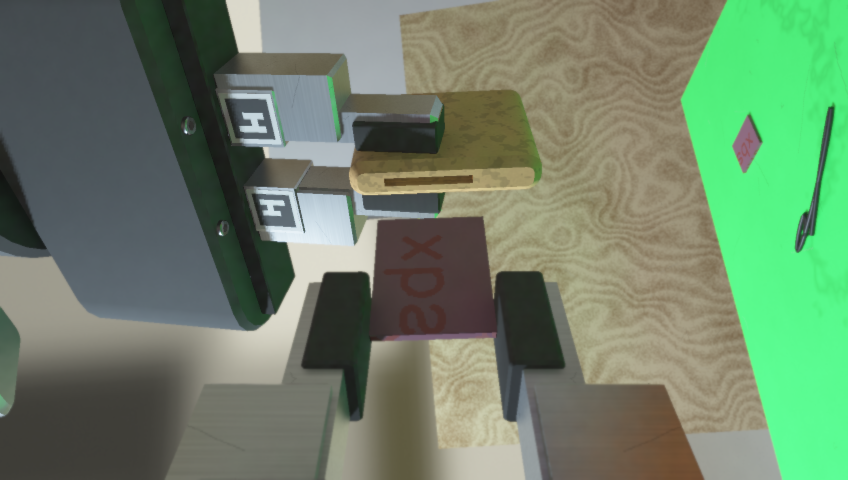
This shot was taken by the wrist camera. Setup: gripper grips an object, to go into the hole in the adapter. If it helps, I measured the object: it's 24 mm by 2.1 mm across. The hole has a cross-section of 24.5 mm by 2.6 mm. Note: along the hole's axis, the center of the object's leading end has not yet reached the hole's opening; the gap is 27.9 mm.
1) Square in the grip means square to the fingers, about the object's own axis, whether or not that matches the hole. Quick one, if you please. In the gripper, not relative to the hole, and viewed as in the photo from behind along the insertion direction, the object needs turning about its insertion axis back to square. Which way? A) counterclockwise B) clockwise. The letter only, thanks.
B
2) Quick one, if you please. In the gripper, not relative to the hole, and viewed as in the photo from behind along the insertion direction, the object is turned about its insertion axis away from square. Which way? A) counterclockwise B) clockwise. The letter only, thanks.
A
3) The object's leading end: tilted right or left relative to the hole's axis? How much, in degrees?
0.8° left
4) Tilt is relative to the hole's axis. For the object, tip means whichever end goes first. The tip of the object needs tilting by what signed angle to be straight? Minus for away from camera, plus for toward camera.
-7.2°
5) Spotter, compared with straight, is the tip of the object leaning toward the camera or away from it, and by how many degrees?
Toward the camera, 7.2°
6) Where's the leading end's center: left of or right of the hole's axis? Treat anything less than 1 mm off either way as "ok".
ok
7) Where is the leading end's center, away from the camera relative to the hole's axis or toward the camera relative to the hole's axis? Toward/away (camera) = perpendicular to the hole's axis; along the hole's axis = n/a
Toward
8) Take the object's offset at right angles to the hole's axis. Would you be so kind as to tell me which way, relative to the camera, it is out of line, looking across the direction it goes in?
Toward the camera
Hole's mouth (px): (428, 180)
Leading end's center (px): (430, 220)
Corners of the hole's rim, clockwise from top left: (383, 178), (473, 175), (473, 183), (384, 186)
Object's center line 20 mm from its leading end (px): (432, 288)
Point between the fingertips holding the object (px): (432, 299)
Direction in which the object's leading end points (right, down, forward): [-0.01, -0.71, 0.71]
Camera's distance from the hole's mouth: 15.5 cm
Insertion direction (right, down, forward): [0.01, -0.61, 0.79]
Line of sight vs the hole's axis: 31.8°
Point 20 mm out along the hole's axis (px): (428, 223)
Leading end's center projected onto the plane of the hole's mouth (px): (430, 159)
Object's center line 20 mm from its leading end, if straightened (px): (430, 279)
